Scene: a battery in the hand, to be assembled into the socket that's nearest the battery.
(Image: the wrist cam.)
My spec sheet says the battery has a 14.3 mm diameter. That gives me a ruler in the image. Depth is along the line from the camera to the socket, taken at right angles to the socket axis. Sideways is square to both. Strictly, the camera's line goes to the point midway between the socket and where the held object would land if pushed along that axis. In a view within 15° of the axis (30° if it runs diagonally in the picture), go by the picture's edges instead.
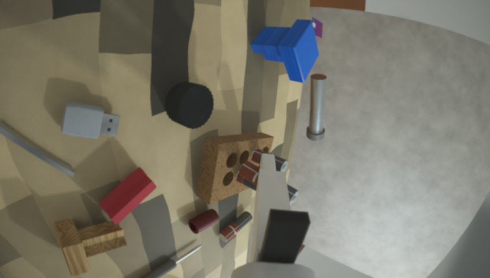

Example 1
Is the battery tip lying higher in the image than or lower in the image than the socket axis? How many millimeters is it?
1.4 mm lower

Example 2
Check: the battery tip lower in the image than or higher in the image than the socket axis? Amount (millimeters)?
1.4 mm lower

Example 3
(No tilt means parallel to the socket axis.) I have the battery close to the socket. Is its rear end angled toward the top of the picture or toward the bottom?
Bottom

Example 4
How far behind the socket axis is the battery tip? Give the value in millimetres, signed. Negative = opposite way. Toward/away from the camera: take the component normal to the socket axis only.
+1.1
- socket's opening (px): x=231, y=160
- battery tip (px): x=244, y=168
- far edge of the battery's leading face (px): x=247, y=169
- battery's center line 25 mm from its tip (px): x=267, y=182
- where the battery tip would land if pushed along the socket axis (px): x=231, y=162
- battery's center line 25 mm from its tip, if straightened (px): x=268, y=179
